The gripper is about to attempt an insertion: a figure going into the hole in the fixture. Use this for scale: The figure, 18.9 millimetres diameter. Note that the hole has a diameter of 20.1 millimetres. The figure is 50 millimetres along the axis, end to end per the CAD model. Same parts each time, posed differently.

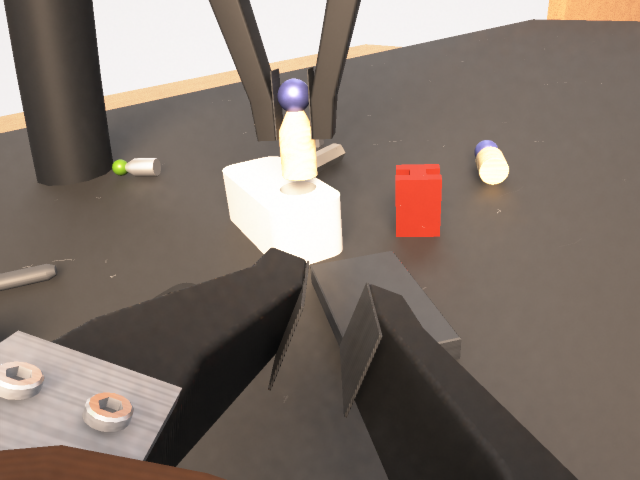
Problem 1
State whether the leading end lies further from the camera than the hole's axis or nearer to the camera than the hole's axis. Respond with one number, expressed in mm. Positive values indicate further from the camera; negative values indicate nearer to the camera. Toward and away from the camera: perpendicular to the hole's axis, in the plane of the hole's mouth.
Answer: -1
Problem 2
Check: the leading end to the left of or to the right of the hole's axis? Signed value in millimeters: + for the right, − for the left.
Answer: 2
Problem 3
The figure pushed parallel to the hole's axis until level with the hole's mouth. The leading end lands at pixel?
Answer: (301, 188)
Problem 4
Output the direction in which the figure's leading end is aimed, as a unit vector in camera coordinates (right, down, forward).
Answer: [0.05, 0.92, 0.38]

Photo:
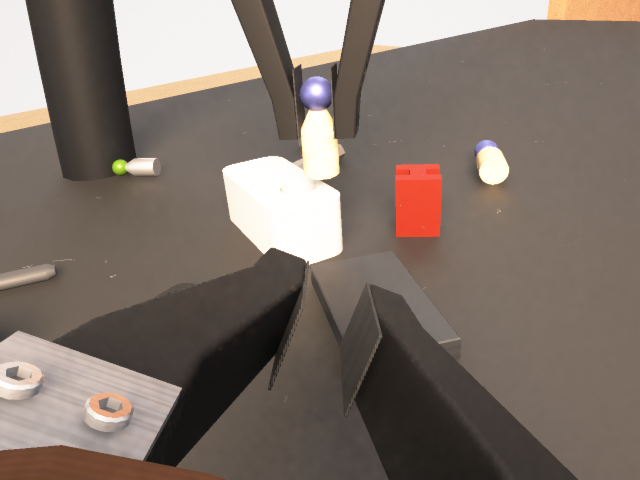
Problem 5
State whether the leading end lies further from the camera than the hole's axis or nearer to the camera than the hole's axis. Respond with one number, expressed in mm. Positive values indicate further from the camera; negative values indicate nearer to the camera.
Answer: -3
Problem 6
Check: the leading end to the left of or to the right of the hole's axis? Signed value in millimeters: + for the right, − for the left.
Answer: 13
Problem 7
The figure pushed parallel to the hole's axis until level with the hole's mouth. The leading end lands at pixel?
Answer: (322, 187)
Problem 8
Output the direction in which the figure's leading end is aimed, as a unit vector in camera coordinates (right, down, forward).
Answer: [0.06, 0.87, 0.49]

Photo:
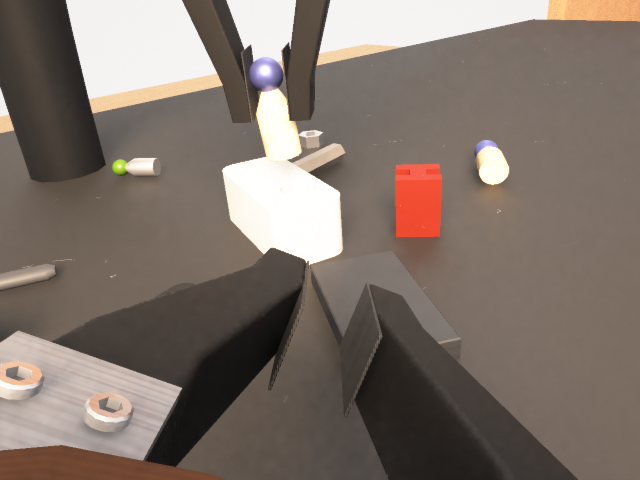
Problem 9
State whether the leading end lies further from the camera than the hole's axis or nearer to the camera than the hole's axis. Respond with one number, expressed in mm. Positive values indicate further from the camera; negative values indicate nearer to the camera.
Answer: 1
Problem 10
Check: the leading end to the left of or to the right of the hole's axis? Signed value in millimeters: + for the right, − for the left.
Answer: -5
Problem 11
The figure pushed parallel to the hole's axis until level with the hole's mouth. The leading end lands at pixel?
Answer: (287, 188)
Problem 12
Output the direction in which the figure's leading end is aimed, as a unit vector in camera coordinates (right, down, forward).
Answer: [0.18, 0.87, 0.45]

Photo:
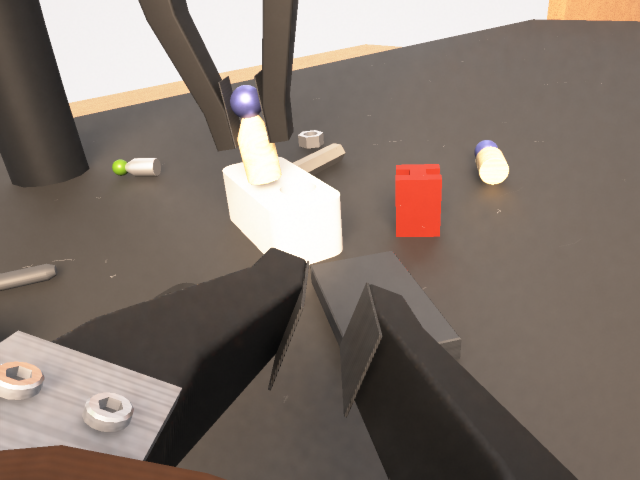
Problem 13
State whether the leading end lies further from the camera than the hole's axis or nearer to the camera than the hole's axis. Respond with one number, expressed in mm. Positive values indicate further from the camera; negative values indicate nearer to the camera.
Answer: 5
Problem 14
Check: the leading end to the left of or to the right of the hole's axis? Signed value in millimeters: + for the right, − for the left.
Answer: -17
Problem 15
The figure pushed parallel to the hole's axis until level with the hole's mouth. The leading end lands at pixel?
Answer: (266, 188)
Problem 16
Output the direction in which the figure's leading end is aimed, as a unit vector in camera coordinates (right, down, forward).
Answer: [0.18, 0.88, 0.43]

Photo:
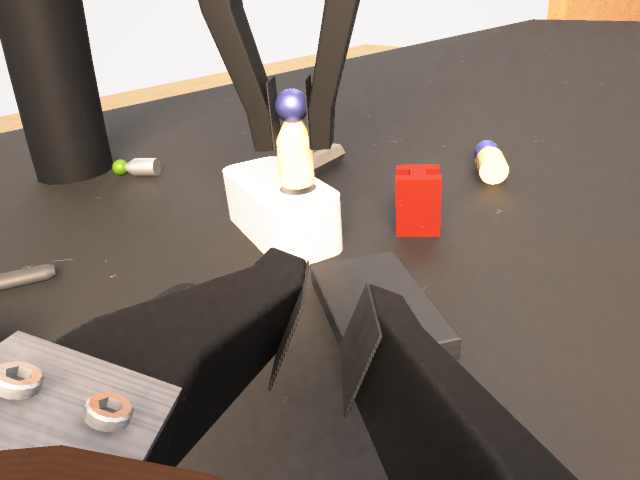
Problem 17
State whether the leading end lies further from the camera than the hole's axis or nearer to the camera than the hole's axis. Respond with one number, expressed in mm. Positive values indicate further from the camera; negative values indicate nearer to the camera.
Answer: 0
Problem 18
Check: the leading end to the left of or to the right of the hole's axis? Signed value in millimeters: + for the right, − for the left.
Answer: 0
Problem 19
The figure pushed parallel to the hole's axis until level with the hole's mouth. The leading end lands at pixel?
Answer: (297, 188)
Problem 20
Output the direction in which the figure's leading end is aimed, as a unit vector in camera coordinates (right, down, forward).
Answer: [0.04, 0.85, 0.52]

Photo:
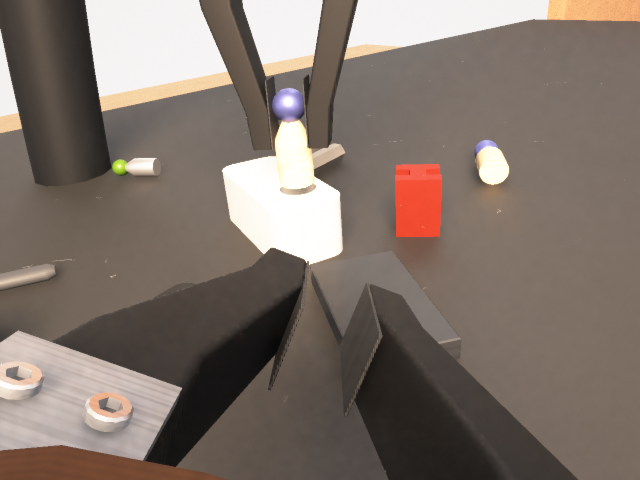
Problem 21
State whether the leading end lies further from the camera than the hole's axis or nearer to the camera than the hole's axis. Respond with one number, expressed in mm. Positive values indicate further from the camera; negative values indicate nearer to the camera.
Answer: -1
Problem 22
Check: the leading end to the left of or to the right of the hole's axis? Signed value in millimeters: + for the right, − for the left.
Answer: 0
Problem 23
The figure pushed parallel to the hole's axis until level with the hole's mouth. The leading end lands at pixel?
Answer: (297, 188)
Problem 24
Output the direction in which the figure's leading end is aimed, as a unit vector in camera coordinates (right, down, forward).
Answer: [0.07, 0.85, 0.52]

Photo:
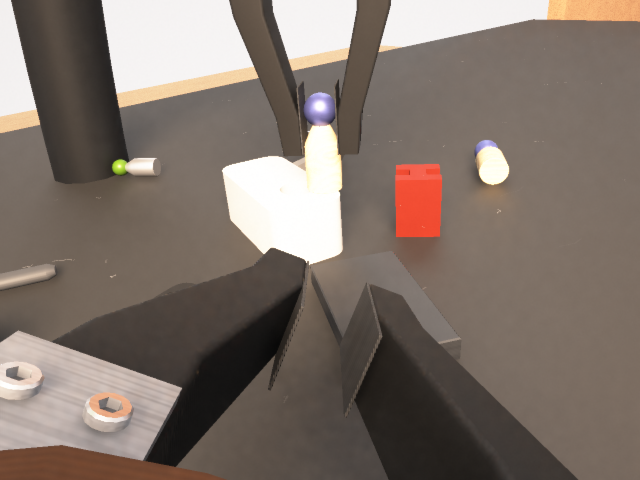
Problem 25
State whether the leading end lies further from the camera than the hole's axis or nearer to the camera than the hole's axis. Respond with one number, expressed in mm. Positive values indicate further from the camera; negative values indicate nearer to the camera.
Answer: -4
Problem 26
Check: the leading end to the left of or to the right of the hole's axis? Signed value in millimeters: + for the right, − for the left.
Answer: 14
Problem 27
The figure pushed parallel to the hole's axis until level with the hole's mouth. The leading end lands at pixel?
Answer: (324, 188)
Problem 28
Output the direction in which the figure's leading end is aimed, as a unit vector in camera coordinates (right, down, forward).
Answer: [0.06, 0.89, 0.45]

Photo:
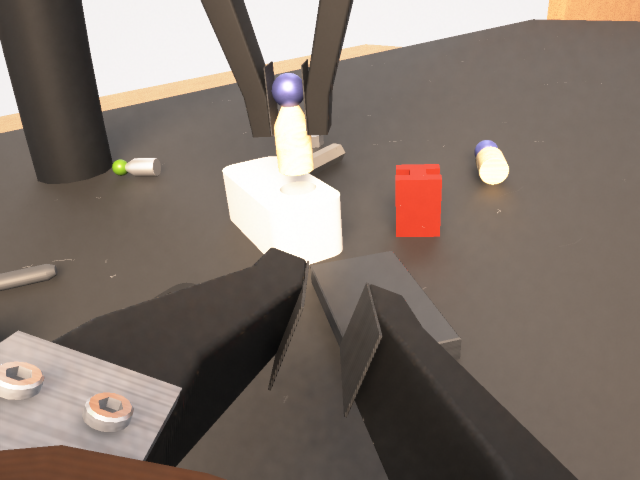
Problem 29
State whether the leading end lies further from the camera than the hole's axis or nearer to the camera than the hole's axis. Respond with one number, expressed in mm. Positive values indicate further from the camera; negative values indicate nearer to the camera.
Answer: 0
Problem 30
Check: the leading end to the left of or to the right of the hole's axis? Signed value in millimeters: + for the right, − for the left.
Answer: 0
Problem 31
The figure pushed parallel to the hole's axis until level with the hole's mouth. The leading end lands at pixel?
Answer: (298, 188)
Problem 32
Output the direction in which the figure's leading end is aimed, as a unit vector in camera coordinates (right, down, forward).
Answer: [0.07, 0.88, 0.46]
